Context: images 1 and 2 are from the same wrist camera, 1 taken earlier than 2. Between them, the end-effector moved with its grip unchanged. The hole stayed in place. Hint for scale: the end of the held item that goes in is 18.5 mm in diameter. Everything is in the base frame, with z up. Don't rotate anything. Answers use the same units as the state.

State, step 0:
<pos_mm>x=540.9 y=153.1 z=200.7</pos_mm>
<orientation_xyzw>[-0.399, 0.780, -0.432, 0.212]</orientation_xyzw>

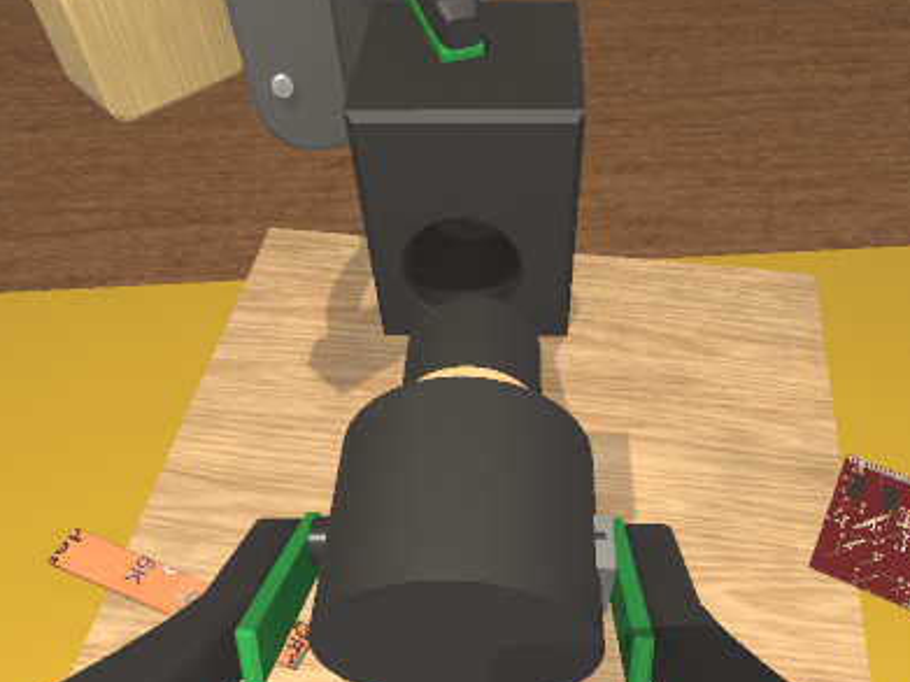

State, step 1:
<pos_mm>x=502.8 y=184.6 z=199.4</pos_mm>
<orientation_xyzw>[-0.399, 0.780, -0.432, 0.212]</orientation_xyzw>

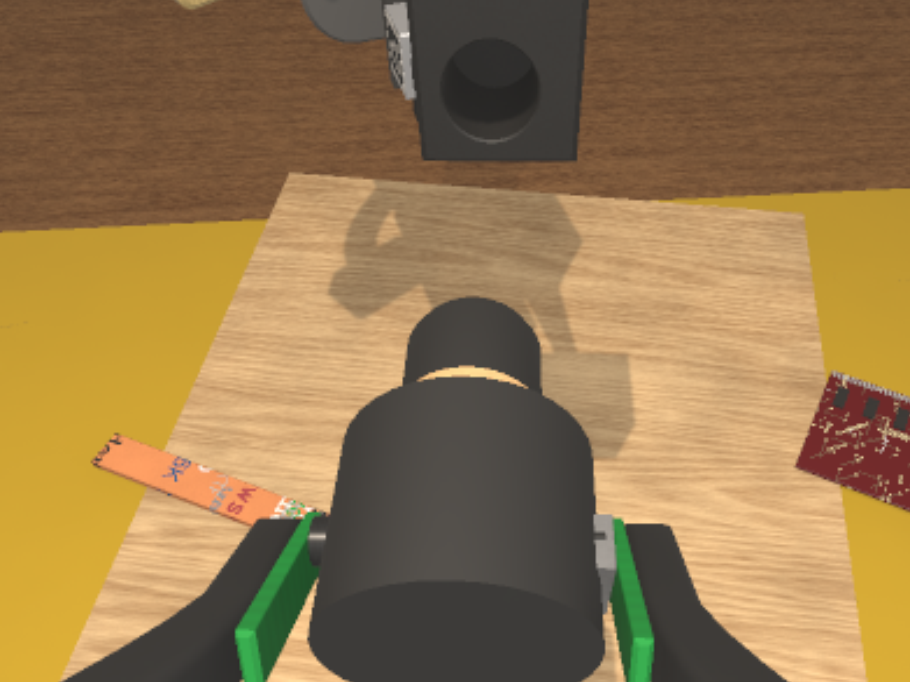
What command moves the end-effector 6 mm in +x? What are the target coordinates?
x=508.8 y=184.6 z=199.4
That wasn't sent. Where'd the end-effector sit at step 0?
x=540.9 y=153.1 z=200.7
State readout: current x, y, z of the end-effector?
x=502.8 y=184.6 z=199.4
